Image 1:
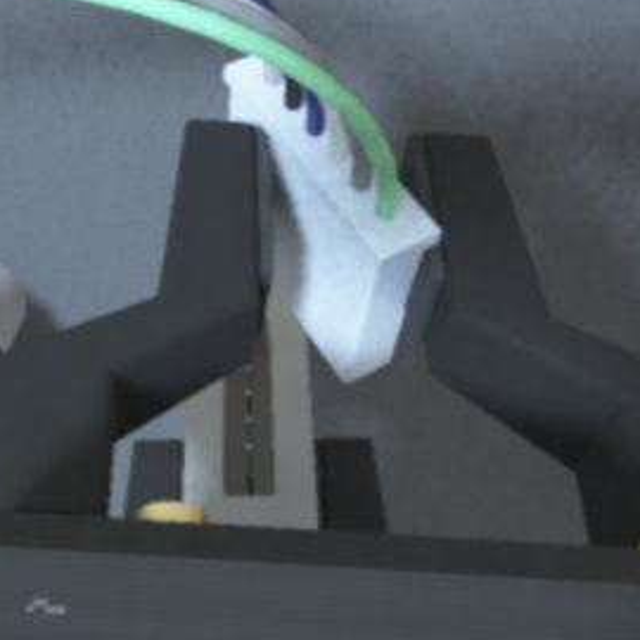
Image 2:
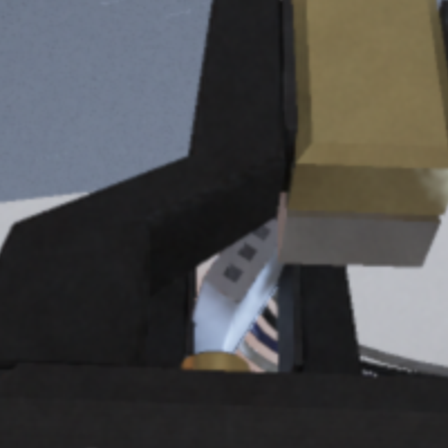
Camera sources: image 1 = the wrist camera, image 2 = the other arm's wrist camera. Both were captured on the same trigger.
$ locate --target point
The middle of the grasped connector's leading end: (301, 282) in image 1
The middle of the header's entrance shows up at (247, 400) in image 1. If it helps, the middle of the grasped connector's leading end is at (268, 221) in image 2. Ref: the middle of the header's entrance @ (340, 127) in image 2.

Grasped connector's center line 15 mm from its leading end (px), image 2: (252, 270)
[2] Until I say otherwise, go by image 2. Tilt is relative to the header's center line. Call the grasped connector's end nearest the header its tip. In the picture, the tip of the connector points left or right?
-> right
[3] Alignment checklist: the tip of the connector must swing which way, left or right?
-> left
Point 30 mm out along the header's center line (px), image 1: (237, 269)
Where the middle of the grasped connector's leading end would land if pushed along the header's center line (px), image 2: (283, 125)
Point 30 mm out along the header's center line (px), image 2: (316, 232)
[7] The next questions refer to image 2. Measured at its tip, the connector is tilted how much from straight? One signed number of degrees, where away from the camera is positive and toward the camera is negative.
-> +5°
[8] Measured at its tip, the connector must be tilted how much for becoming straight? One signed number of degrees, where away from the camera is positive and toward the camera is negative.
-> -5°
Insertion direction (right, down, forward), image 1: [0.09, 0.73, 0.68]
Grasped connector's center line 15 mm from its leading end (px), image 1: (314, 208)
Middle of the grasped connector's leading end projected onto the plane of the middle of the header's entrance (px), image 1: (303, 399)
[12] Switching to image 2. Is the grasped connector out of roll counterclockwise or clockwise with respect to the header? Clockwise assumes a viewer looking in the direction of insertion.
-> Counterclockwise
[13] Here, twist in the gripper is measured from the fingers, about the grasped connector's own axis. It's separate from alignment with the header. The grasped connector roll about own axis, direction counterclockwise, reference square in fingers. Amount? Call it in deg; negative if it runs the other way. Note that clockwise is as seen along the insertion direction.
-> 31
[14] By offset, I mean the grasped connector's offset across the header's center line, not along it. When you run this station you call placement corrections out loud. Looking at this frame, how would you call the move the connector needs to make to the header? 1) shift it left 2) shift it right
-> 2
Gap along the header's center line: 27 mm
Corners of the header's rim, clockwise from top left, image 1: (223, 316), (269, 315), (275, 496), (222, 496)
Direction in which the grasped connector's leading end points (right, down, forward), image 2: [0.14, -0.71, -0.69]
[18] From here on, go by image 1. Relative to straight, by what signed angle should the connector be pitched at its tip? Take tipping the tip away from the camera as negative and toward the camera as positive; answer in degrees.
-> +4°
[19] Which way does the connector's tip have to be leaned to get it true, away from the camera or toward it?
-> Toward
